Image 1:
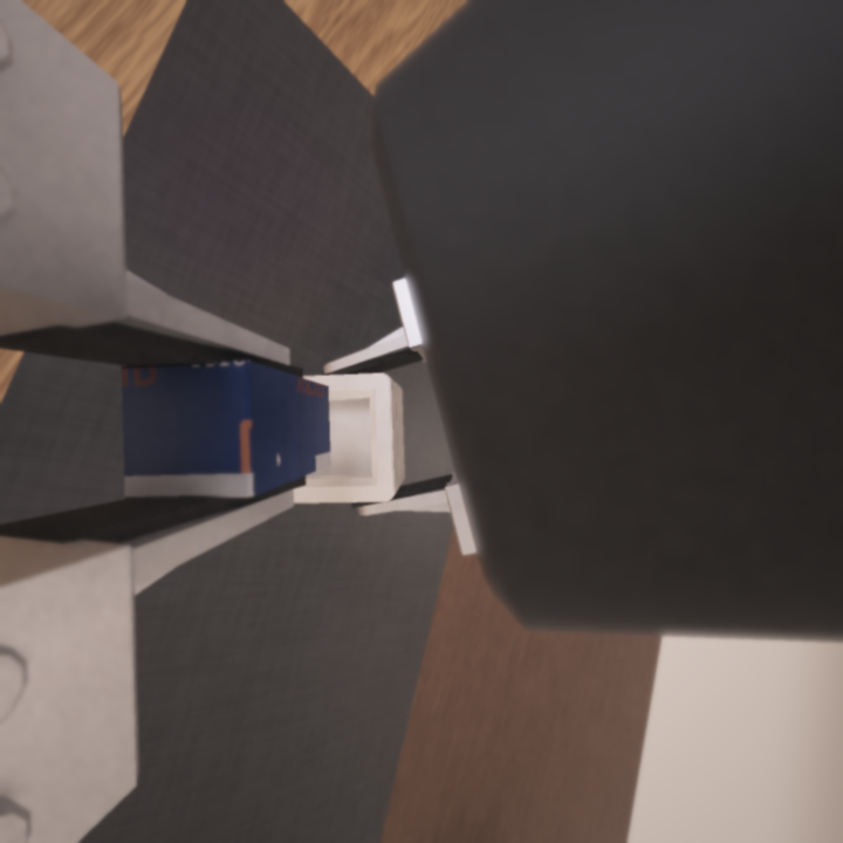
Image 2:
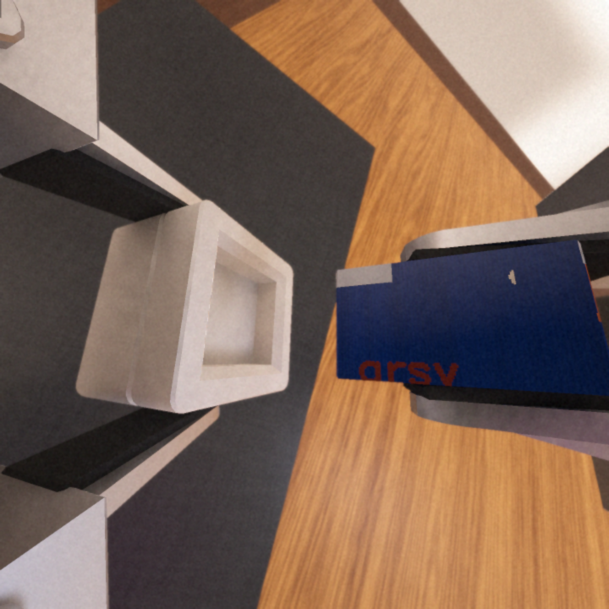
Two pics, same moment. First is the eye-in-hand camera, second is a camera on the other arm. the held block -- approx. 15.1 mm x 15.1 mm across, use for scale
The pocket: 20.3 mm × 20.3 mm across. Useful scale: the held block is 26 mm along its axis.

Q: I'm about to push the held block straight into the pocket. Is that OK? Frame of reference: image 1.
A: No. Move the held block 3 mm toward the bottom of the picture. Then slide it straight in.

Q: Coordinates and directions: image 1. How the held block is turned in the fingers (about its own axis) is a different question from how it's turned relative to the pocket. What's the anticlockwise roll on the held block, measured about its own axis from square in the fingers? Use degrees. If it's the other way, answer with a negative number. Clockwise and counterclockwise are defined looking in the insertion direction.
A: 0
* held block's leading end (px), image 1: [292, 426]
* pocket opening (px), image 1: [329, 439]
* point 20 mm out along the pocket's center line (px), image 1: [292, 444]
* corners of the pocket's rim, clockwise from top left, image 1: [288, 399], [368, 396], [370, 478], [290, 480]
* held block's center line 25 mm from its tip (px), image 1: [190, 430]
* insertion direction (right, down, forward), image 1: [0.06, 0.00, 1.00]
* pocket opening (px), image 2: [255, 313]
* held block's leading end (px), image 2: [347, 328]
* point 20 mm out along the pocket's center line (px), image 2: [356, 308]
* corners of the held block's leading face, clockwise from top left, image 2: [335, 270], [355, 296], [357, 373], [335, 378]
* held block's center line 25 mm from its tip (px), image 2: [545, 323]
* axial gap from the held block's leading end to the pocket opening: 18 mm
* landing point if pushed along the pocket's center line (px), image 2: [256, 330]
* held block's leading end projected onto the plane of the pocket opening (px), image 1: [326, 425]

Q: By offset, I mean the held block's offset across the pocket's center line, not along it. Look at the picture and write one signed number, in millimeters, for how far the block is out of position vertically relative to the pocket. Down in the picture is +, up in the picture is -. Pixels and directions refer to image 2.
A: +3 mm

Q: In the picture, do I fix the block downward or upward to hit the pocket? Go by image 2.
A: Fix it upward in the picture.
